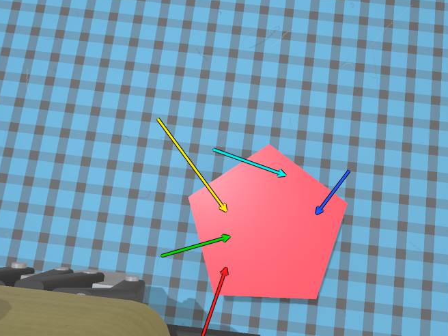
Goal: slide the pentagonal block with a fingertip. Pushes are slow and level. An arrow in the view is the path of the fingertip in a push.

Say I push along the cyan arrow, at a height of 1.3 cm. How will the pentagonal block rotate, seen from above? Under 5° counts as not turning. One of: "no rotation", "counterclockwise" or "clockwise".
clockwise
